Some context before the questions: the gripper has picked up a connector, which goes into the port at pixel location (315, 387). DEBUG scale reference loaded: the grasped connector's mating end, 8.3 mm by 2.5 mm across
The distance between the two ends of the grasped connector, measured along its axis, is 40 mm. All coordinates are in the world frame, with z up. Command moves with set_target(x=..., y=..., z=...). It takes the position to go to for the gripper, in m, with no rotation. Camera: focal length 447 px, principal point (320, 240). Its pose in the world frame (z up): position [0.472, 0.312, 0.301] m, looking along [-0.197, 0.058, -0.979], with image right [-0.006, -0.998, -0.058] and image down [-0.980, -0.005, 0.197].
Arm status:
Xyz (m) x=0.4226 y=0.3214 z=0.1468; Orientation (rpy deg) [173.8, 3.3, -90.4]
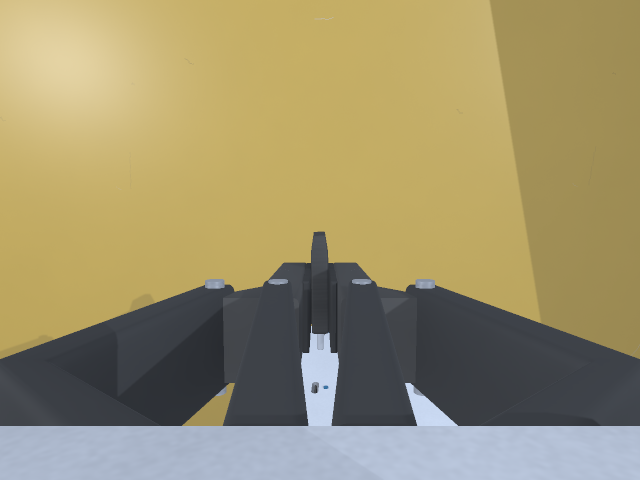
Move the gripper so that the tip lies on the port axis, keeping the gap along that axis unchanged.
set_target(x=0.4226, y=0.3243, z=0.1353)
